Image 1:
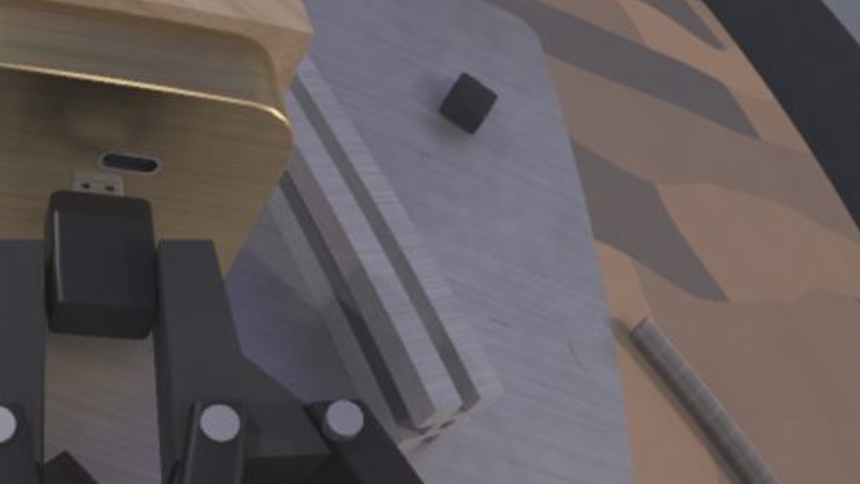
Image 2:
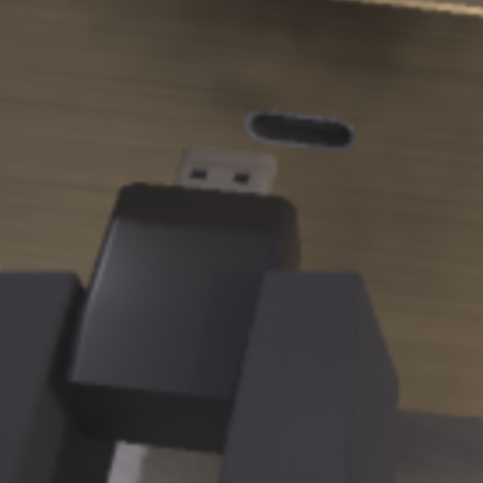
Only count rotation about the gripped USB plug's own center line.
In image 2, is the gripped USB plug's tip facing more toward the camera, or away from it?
Away
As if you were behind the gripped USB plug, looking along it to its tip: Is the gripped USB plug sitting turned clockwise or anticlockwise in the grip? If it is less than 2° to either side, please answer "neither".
Clockwise
